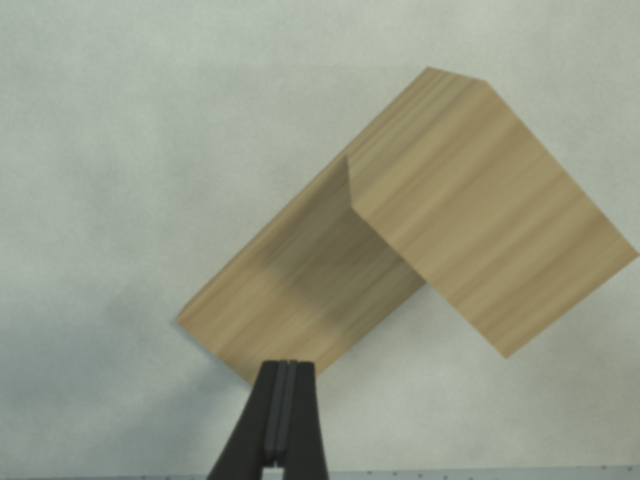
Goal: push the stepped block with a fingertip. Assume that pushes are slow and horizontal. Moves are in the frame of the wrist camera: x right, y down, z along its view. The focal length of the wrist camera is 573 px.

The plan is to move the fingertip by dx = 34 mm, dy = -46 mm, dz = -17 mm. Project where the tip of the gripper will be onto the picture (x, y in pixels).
[436, 175]

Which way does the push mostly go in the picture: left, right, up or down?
up

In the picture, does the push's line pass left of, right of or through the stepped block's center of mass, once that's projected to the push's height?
Left of it

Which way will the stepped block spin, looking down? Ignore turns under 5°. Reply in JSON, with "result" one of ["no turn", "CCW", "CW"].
{"result": "CW"}
